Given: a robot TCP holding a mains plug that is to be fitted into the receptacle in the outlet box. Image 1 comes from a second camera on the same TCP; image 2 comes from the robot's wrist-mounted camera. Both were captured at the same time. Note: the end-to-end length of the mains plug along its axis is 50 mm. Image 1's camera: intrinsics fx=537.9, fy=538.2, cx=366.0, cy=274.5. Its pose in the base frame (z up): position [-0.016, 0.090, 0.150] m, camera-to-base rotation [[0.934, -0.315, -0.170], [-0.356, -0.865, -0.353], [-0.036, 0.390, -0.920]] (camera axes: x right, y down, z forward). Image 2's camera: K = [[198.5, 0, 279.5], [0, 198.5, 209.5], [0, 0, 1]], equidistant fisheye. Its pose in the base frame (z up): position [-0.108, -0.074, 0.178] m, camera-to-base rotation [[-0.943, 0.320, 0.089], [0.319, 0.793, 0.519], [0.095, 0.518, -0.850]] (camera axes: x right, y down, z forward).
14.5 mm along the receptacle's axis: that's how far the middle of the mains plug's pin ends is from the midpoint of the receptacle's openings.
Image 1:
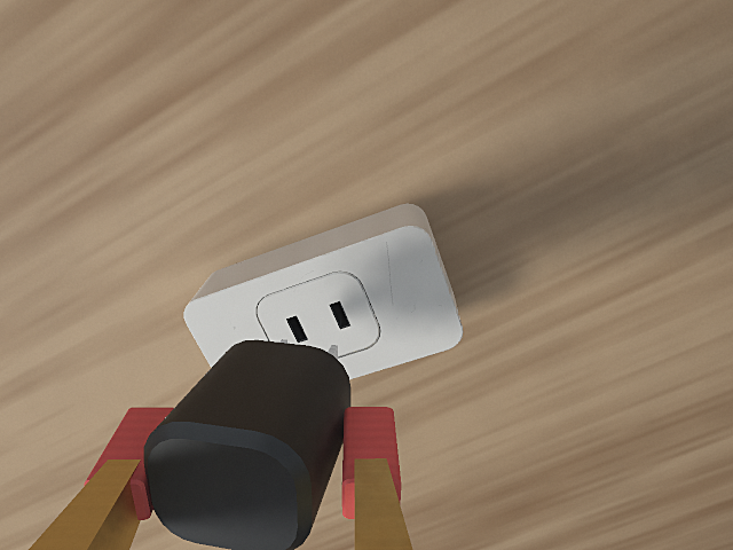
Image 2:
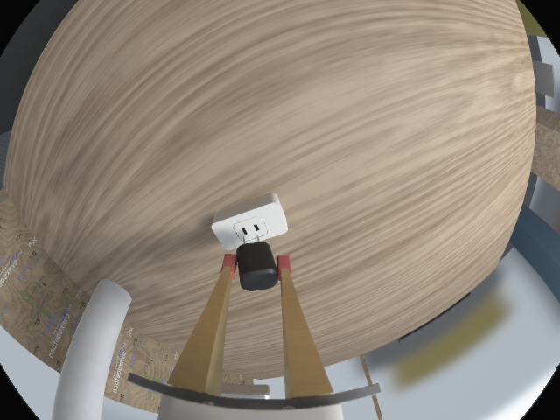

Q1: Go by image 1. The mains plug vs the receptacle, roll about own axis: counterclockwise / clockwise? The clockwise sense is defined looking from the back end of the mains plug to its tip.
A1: clockwise
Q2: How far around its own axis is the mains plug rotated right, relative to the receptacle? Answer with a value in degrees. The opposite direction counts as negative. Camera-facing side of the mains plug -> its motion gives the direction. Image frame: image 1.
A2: +22
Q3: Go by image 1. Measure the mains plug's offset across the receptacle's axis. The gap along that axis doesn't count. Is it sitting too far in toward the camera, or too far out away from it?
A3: Too far out away from it
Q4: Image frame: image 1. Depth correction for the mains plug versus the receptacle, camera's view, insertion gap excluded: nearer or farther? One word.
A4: nearer
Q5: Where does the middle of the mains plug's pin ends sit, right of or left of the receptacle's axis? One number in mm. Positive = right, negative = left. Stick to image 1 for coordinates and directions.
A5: -0.2
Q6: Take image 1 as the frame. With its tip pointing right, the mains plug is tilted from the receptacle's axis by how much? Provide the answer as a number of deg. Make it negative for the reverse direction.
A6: +9
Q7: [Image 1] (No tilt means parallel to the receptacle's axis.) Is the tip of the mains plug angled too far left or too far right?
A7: Too far right
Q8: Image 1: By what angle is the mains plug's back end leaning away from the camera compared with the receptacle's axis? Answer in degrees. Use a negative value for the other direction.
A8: -1
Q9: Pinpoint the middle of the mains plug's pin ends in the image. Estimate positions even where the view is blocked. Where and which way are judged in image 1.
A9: (310, 353)
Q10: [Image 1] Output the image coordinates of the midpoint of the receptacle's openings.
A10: (318, 322)
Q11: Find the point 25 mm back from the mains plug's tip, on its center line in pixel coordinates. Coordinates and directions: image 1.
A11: (275, 409)
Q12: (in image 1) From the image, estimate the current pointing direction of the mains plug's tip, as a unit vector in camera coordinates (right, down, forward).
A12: [0.19, -0.33, 0.93]
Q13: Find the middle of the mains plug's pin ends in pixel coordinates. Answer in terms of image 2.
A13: (250, 238)
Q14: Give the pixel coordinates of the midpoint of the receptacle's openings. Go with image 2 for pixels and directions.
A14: (250, 229)
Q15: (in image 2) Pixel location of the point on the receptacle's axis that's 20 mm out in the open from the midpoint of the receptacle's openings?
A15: (250, 242)
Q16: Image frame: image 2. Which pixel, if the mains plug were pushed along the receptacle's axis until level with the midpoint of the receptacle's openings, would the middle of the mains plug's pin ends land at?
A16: (250, 228)
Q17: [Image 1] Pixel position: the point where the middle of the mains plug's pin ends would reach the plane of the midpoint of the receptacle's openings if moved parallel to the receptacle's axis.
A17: (317, 325)
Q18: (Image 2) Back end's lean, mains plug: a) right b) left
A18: a
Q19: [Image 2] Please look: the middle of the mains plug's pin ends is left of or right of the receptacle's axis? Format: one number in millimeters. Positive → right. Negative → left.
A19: +0.3
